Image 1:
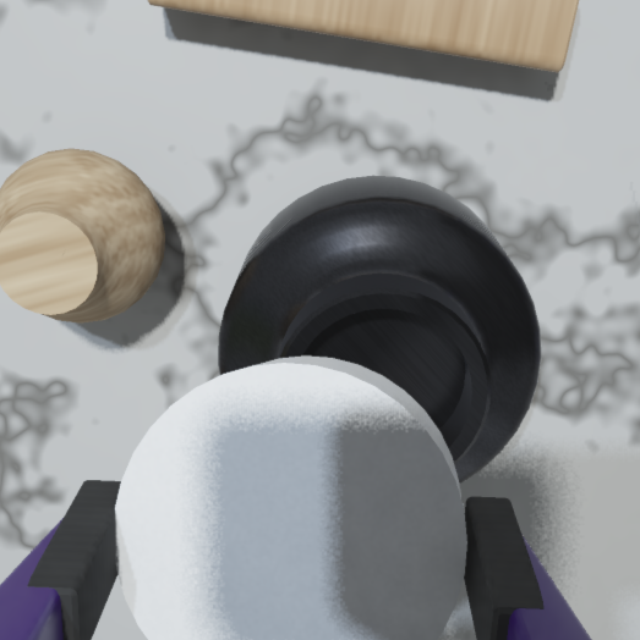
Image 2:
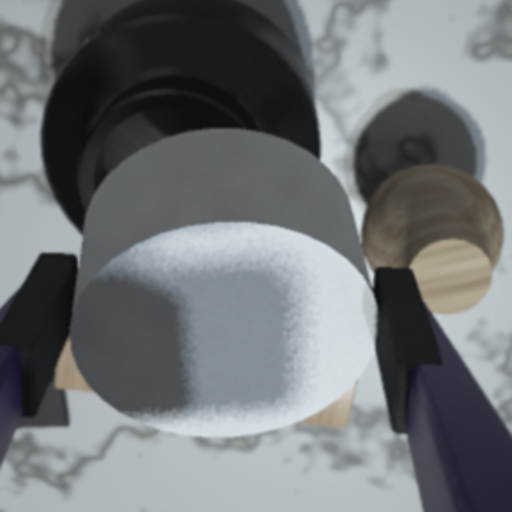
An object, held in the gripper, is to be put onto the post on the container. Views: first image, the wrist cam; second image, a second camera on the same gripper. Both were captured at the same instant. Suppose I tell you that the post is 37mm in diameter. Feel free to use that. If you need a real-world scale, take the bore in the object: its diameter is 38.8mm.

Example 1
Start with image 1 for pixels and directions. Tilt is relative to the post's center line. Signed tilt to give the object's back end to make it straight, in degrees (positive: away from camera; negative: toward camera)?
+16°

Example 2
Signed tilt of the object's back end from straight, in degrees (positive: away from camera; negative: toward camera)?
-16°

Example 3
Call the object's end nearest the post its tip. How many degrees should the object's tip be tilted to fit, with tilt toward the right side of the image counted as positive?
-5°

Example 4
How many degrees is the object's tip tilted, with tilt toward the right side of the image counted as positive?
5°

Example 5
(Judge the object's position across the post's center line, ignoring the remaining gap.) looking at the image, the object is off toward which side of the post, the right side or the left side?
the left side

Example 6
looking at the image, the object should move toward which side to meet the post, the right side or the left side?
the right side

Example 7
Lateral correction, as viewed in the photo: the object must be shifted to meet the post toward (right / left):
Right

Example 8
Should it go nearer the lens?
Yes
